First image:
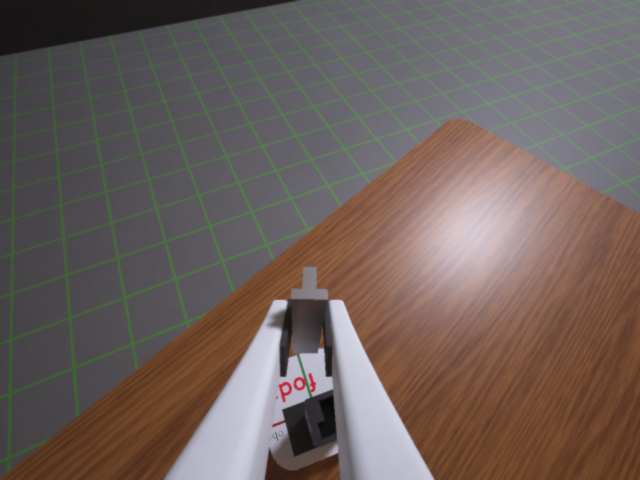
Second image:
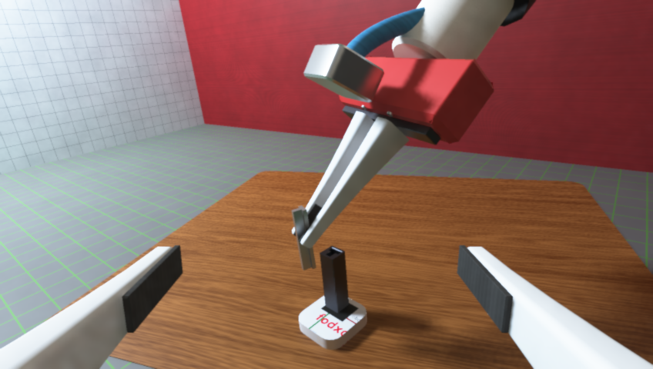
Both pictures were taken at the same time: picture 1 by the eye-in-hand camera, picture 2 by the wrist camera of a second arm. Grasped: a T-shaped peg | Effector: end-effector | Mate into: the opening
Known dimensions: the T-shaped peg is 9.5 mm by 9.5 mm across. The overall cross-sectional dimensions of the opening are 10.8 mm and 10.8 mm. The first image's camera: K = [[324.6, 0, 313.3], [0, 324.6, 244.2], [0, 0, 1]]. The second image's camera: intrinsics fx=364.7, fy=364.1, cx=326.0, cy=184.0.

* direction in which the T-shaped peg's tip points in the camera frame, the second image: [0.13, 0.93, 0.36]
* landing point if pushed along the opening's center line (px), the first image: [305, 341]
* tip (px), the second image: [308, 267]
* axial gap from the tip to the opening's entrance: 0 mm
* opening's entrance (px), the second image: [332, 252]
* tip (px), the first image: [305, 341]
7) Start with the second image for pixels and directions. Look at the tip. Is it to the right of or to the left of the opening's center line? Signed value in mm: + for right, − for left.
-20
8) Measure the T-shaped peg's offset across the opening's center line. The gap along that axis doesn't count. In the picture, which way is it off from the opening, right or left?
left
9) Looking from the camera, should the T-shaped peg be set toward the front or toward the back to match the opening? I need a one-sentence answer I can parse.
It should be set toward the back.
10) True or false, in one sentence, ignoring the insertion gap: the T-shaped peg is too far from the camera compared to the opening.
False, it is not too far from the camera.
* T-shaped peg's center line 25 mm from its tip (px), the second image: [303, 239]
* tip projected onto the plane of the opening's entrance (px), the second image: [308, 267]
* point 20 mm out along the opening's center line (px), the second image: [330, 231]
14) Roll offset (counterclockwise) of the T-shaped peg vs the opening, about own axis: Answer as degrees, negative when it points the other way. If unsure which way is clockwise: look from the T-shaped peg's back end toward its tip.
-19
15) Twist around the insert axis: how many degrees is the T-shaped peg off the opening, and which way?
19°, clockwise
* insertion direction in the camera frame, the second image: [0.09, 0.93, 0.36]
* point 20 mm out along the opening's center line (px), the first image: [335, 410]
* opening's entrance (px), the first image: [331, 415]
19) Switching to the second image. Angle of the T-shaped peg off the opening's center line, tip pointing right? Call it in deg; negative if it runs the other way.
3
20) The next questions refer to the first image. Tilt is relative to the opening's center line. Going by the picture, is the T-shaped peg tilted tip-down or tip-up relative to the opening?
tip-down
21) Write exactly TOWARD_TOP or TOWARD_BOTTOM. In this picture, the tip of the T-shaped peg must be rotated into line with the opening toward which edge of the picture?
TOWARD_TOP
